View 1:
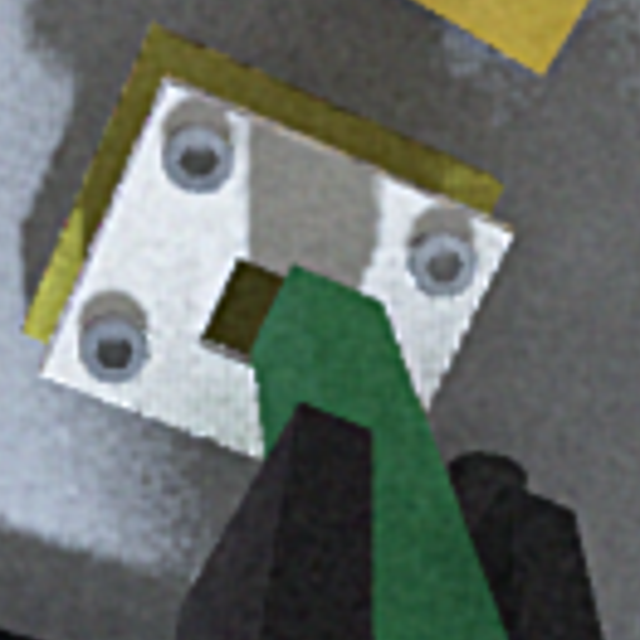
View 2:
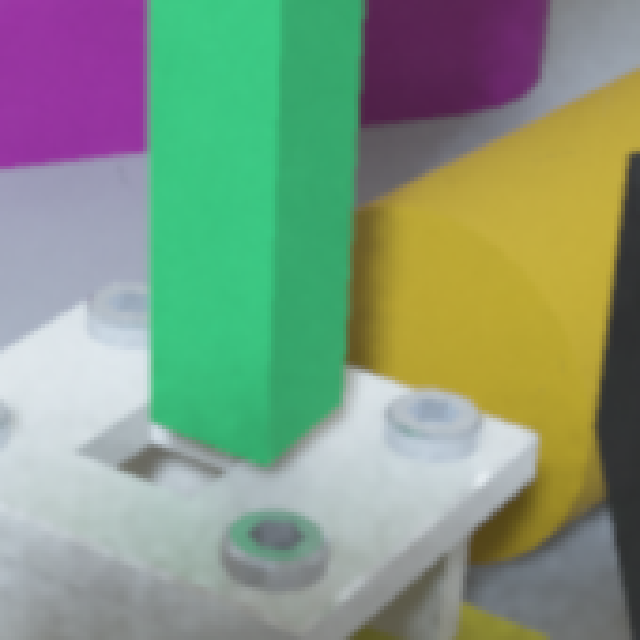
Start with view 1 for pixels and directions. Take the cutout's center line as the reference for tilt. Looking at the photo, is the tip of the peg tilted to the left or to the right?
To the right.
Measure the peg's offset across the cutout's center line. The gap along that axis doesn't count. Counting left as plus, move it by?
5 mm
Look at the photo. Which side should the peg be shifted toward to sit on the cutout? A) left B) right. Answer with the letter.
A
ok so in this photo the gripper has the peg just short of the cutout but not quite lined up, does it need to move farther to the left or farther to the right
farther to the left
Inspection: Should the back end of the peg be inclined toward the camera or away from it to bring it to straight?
The back end should be inclined 3° toward the camera.
